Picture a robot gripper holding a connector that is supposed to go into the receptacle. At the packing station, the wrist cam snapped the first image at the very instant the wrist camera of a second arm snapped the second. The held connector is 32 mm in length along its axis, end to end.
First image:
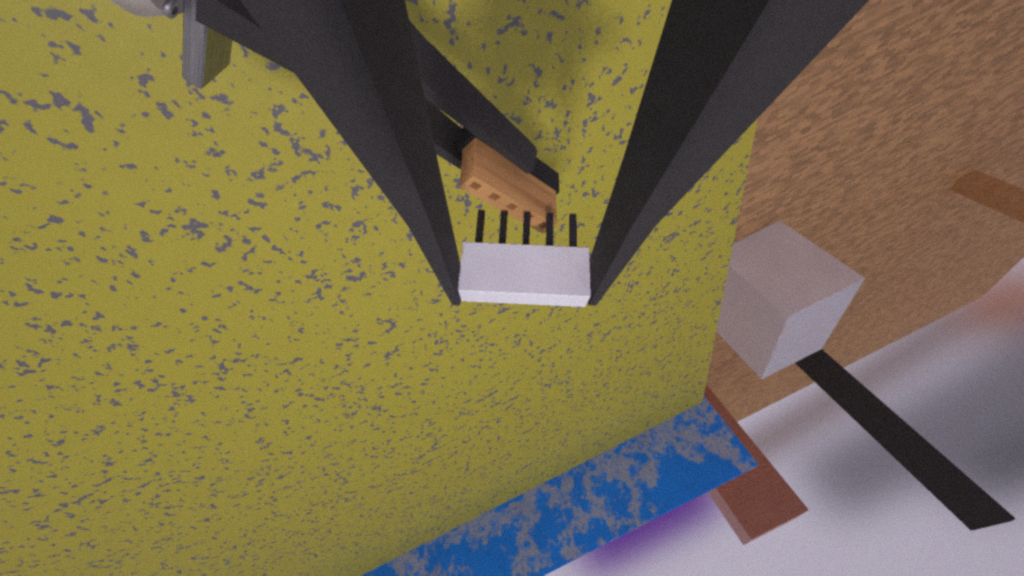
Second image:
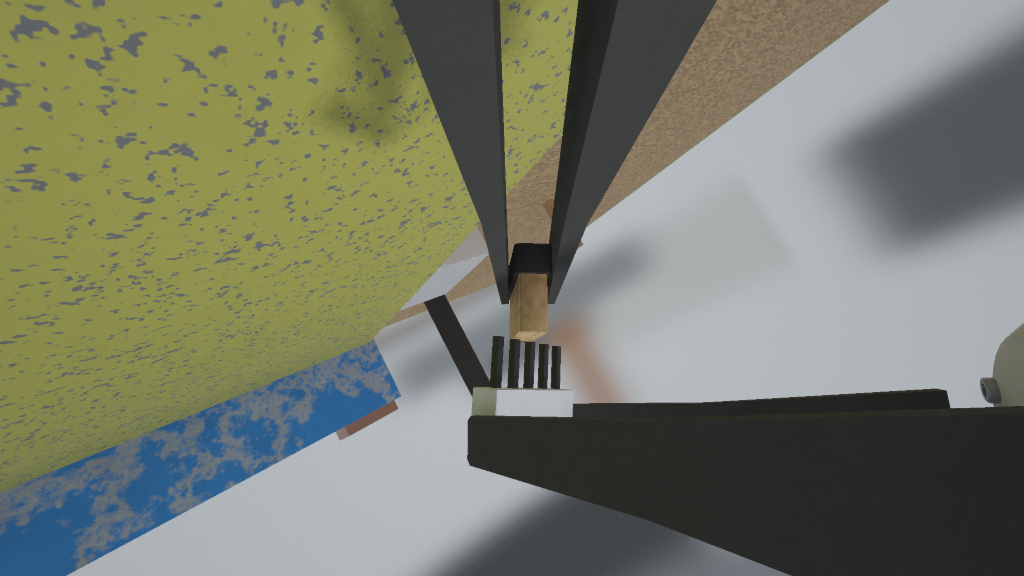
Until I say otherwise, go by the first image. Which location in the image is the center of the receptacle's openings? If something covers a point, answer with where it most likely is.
(511, 207)
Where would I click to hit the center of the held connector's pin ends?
(527, 213)
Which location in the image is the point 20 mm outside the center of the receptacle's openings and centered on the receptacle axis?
(510, 258)
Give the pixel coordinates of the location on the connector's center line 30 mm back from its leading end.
(523, 292)
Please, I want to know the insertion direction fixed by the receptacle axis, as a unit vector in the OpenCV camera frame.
[0.01, -0.91, 0.41]
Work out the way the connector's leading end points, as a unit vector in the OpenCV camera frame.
[0.05, -0.92, 0.39]
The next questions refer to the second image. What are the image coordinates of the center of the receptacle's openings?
(525, 337)
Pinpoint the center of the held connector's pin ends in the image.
(530, 341)
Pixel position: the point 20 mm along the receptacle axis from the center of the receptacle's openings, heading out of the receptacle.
(525, 404)
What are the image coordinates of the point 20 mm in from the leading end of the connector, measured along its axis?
(527, 405)
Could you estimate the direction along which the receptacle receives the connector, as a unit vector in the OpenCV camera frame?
[0.01, -0.98, 0.21]
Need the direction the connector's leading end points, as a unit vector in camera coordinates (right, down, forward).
[0.05, -0.97, 0.22]
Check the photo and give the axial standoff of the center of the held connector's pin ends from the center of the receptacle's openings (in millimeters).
0.8 mm
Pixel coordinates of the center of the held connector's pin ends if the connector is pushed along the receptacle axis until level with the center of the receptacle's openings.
(530, 339)
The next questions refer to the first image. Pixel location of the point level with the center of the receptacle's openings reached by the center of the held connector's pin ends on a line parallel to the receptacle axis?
(527, 211)
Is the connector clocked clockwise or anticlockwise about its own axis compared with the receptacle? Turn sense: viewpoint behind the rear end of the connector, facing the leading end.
anticlockwise
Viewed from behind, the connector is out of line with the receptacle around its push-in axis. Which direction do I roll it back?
Clockwise
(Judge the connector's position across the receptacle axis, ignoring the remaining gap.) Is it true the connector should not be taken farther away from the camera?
Yes
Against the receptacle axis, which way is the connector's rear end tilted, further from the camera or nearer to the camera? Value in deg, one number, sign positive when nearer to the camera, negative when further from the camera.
-2
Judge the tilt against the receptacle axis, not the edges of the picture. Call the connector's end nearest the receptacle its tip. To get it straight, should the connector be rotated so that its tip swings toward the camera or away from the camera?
Away from the camera
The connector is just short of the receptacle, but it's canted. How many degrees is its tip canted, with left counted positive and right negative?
-2°
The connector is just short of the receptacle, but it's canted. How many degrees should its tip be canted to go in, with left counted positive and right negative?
+2°
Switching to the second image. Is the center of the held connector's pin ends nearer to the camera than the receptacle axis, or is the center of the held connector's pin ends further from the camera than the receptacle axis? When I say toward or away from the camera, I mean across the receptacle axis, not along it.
further
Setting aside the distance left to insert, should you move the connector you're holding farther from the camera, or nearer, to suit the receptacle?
Nearer
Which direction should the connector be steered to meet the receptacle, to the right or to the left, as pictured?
It should be steered to the left.
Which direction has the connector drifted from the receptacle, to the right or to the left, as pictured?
It has drifted to the right.
